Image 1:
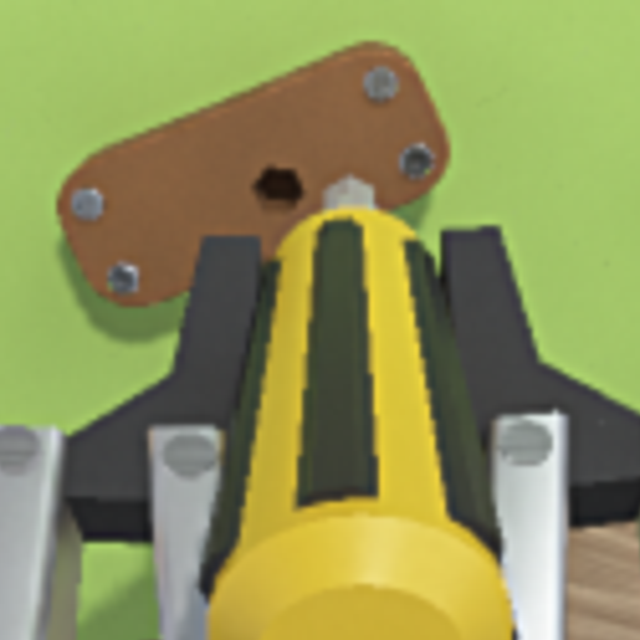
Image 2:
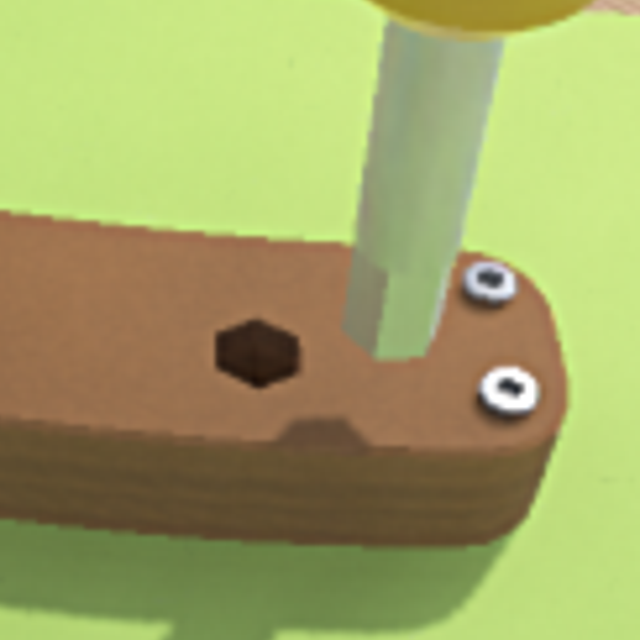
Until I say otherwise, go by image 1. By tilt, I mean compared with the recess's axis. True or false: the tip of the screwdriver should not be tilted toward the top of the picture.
True

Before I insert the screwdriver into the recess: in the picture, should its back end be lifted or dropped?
Lifted

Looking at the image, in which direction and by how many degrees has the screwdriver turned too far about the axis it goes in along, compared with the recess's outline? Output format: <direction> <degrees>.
clockwise 22.2

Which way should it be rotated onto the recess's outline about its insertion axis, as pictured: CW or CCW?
CCW

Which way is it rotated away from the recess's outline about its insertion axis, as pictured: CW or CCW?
CW

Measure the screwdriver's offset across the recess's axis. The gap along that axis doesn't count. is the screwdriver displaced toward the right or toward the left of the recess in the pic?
toward the right
